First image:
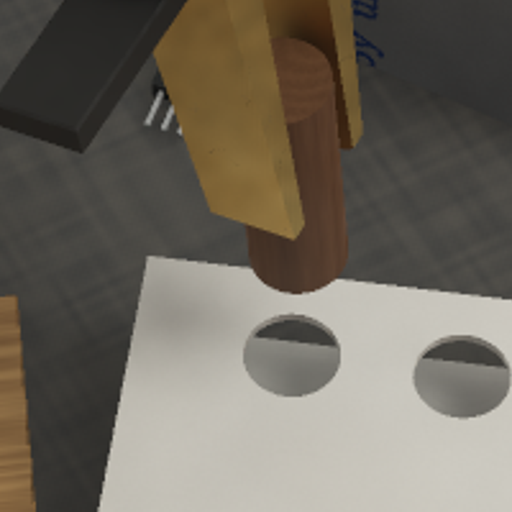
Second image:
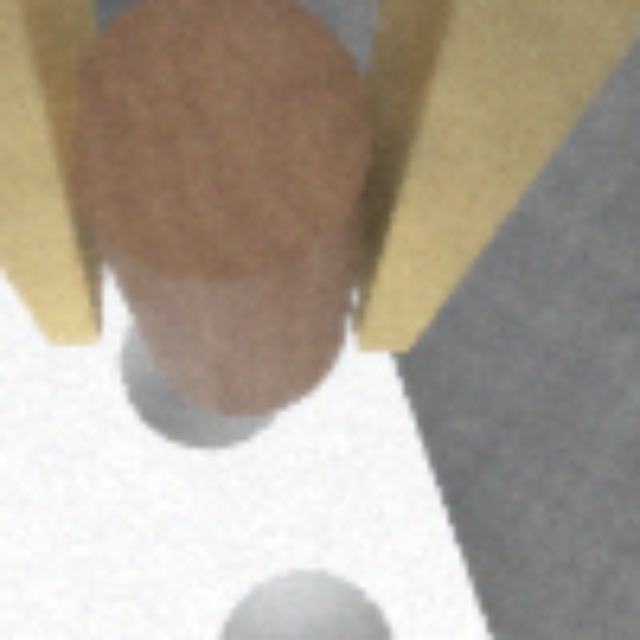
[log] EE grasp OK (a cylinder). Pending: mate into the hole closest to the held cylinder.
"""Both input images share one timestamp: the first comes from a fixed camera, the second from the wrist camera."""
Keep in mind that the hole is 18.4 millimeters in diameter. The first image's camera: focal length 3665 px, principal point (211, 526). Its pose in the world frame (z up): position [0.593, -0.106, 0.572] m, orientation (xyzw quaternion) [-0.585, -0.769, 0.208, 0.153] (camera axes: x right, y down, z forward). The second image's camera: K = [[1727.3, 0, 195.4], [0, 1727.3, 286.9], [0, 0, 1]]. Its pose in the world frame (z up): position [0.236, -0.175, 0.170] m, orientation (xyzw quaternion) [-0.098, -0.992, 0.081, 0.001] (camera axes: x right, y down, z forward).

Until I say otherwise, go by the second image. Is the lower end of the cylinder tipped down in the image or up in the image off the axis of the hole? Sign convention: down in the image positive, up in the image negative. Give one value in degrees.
+3
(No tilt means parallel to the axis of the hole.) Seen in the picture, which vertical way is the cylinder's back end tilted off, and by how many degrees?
Up, 3°
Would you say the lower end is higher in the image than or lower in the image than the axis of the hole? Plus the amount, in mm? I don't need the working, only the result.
higher, 0.7 mm
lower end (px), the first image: (298, 251)
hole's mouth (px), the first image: (291, 355)
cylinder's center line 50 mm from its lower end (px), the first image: (280, 89)
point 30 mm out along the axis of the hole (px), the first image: (293, 265)
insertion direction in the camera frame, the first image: [0.01, 0.50, 0.87]
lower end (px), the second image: (245, 314)
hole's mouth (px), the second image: (207, 361)
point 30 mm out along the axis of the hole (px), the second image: (205, 320)
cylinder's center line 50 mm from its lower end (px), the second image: (217, 141)
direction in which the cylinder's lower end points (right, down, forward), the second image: [0.06, 0.22, 0.97]
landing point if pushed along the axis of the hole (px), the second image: (241, 354)
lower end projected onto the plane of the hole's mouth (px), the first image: (296, 339)
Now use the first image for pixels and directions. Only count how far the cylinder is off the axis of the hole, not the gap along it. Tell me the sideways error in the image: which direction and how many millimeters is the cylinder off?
Right, 0.9 mm
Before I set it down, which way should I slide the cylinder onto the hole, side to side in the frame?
Left
